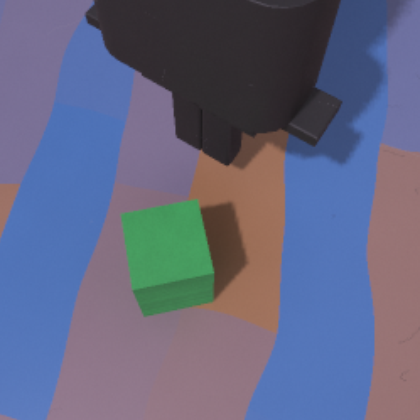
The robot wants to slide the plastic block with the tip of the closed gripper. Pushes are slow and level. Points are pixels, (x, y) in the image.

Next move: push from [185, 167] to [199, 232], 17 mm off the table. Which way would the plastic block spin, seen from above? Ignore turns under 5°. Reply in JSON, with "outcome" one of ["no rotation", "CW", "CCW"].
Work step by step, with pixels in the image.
In the image, it goes mostly down.
The center of mass is at [169, 260].
The push's line passes right of the center of mass.
Pushing down, right of the center of mass, turns it clockwise.
Answer: {"outcome": "CW"}
